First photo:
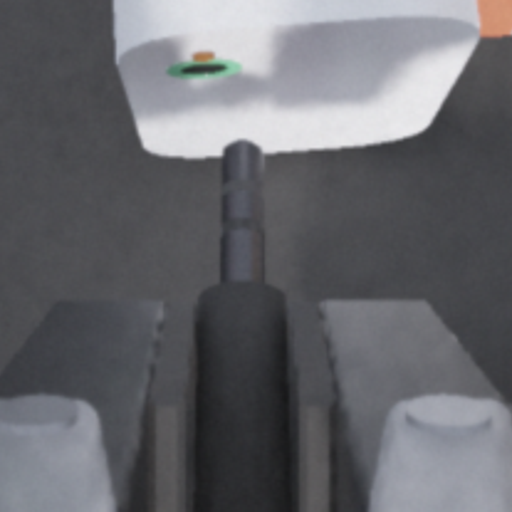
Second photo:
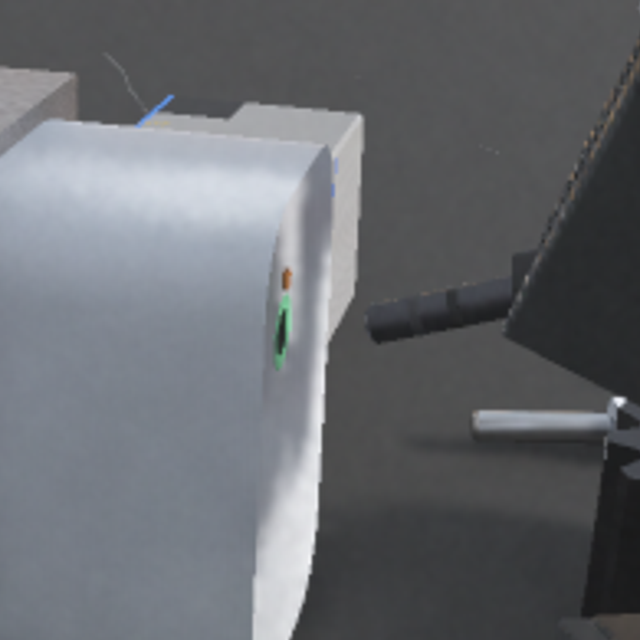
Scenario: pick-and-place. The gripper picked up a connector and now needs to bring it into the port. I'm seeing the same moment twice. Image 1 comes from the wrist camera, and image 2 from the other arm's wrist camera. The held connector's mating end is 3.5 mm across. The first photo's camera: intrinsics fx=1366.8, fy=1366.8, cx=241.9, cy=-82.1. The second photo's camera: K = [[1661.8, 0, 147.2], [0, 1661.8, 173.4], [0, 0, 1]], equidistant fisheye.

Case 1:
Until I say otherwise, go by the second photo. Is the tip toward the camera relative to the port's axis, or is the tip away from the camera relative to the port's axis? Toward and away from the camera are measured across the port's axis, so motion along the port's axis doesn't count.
away
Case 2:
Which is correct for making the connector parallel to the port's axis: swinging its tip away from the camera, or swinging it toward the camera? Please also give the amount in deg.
toward, 13 deg
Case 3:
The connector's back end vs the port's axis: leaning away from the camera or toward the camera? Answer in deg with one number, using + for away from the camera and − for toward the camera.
-13
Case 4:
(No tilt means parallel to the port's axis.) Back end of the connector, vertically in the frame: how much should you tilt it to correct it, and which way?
17°, down
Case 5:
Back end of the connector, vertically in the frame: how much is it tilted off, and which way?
17°, up
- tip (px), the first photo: (242, 146)
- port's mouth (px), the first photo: (204, 68)
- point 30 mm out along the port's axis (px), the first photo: (230, 437)
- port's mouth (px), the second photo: (282, 332)
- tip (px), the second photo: (369, 325)
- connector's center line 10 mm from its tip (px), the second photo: (478, 302)
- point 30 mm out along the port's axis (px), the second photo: (632, 371)
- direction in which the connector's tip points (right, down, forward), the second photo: [-0.88, 0.22, 0.42]
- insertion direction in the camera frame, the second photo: [-0.96, -0.10, 0.27]
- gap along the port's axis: 7.1 mm
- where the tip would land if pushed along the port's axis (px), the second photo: (288, 316)
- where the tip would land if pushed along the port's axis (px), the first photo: (236, 65)
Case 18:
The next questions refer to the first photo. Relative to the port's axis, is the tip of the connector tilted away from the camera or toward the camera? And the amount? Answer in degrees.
away, 20 deg
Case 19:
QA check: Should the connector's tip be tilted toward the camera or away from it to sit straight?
The tip should be tilted 20° toward the camera.
